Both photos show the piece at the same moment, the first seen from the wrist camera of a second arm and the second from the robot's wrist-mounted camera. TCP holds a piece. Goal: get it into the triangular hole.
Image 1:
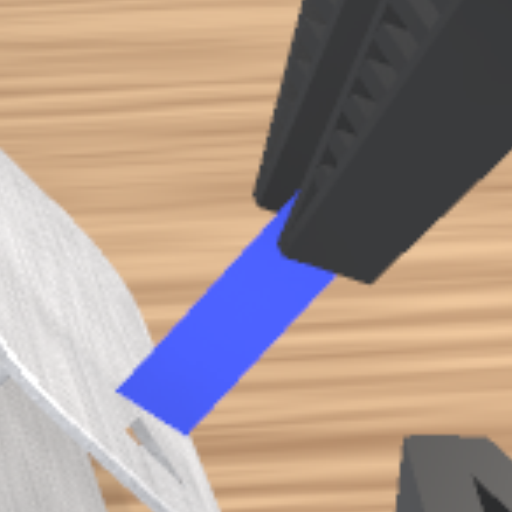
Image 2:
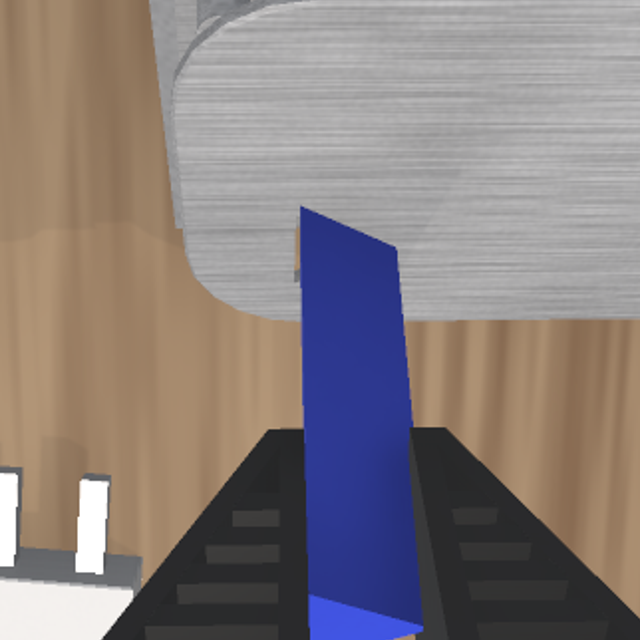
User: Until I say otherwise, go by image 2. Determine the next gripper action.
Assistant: Swing the piece's rear end 9° away from the camera, pivoting on its leading end. Move the piece 0.7 mm left and 5.4 mm away from the camera. Then guide it straight in.
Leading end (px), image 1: [145, 399]
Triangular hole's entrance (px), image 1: [150, 444]
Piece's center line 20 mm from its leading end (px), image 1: [249, 286]
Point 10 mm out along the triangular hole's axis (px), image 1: [209, 395]
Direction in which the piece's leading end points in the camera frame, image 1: [-0.63, 0.70, 0.34]
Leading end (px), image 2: [332, 248]
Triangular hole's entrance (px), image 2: [326, 250]
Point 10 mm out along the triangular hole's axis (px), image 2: [329, 323]
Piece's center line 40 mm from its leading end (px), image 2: [346, 566]
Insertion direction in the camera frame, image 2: [-0.03, -0.87, 0.48]
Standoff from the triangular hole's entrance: 3.9 mm
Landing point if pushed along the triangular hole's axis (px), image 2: [331, 219]
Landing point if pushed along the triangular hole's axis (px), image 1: [122, 418]
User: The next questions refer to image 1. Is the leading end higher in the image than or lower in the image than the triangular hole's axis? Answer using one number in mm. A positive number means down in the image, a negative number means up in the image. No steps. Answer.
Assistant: -4.8
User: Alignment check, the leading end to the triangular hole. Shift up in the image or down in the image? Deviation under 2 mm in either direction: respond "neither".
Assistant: Down
